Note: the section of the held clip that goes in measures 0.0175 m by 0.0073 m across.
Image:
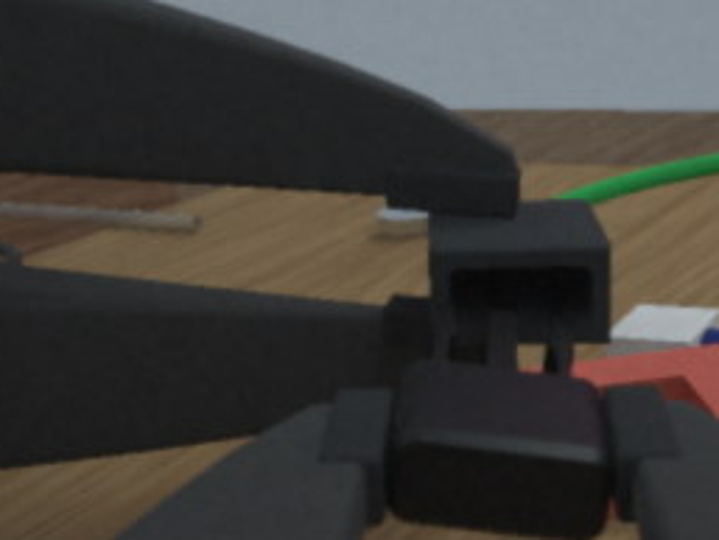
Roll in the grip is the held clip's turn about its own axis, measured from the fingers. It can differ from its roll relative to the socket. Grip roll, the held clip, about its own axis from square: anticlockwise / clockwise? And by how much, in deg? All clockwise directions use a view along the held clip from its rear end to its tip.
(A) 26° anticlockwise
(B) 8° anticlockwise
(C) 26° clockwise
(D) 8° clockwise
D
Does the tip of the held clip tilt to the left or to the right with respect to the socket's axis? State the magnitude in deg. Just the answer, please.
3° right
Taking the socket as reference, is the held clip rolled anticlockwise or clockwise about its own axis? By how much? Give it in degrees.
8° clockwise
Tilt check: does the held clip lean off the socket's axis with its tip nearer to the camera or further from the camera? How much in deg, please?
1° nearer
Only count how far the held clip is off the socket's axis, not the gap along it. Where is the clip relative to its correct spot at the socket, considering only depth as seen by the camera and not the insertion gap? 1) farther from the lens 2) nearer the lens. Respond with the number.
1
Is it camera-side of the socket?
No.
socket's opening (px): (520, 298)
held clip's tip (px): (497, 336)
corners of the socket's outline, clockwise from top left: (448, 268), (592, 265), (592, 326), (449, 330)
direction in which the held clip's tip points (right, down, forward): [0.00, -0.33, 0.94]
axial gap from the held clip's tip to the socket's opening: 3 mm
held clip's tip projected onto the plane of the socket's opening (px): (496, 328)
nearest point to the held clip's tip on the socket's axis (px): (522, 305)
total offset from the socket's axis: 5 mm
